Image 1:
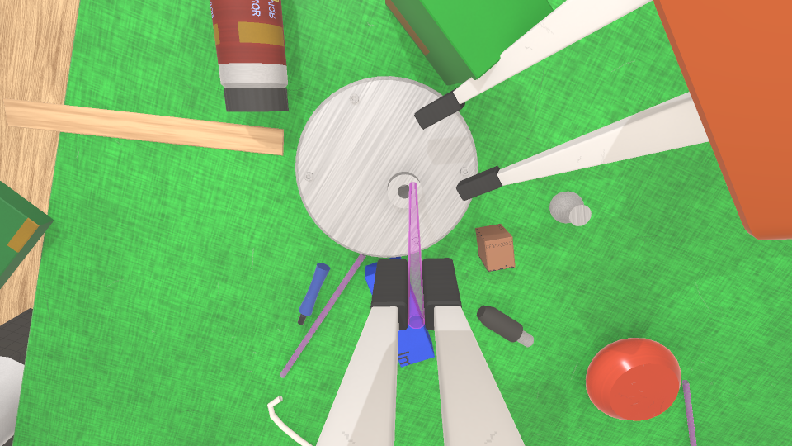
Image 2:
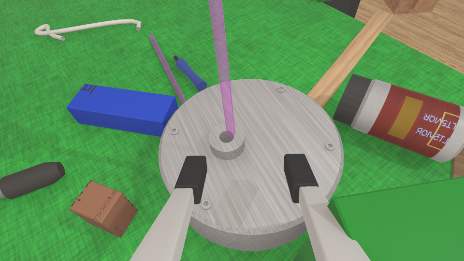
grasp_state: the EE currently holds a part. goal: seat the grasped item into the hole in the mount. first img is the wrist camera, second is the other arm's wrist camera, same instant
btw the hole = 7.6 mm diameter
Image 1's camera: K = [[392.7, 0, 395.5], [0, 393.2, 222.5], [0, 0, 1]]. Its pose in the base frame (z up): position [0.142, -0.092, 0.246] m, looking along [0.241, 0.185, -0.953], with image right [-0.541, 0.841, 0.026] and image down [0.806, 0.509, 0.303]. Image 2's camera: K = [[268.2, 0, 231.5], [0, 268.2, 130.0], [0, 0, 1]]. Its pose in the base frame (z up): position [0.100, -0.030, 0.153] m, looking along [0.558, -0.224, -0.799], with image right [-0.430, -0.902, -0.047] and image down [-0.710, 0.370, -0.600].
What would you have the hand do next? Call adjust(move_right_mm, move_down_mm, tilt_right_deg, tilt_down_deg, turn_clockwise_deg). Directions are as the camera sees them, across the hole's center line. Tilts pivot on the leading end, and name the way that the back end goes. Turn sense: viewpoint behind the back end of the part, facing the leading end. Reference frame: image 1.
adjust(-3.6, 5.7, 3, -4, 0)
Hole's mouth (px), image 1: (404, 191)
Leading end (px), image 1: (413, 185)
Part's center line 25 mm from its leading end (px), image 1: (413, 201)
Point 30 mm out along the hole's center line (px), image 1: (407, 206)
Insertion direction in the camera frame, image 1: [-0.03, -0.30, 0.95]
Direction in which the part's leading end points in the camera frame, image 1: [0.03, -0.37, 0.93]
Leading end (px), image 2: (231, 133)
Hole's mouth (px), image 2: (226, 136)
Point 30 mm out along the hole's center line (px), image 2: (222, 96)
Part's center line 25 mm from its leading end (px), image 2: (226, 92)
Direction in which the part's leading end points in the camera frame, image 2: [0.08, 0.67, 0.74]
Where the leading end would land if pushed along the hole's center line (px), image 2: (232, 146)
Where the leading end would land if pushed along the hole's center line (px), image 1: (411, 181)
